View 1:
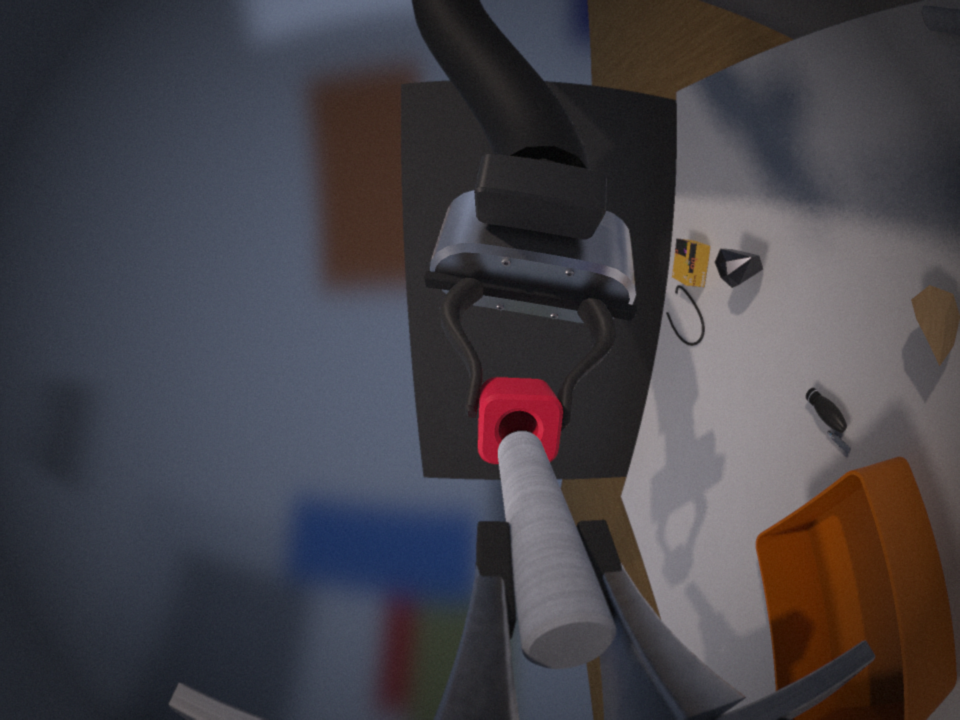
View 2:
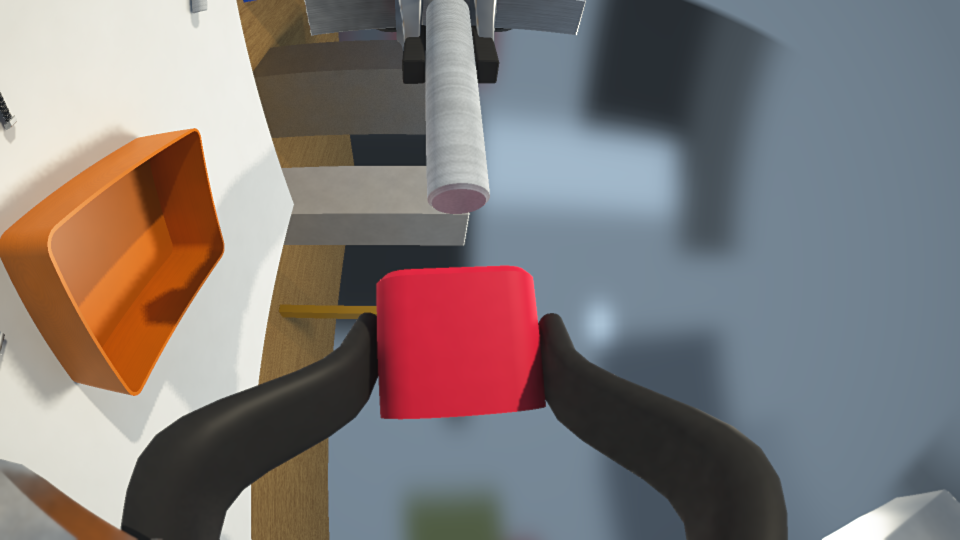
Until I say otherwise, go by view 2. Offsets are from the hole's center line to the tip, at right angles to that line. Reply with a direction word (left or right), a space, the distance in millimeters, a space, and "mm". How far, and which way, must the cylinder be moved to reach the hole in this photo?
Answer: left 1.9 mm

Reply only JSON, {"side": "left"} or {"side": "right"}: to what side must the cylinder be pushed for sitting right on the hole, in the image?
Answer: {"side": "left"}

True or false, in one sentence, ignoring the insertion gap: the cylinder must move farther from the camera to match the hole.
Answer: True, it must move farther from the camera.

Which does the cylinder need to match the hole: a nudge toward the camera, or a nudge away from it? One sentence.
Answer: It needs a nudge away from the camera.

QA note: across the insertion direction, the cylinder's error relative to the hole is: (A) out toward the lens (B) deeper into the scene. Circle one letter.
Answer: A
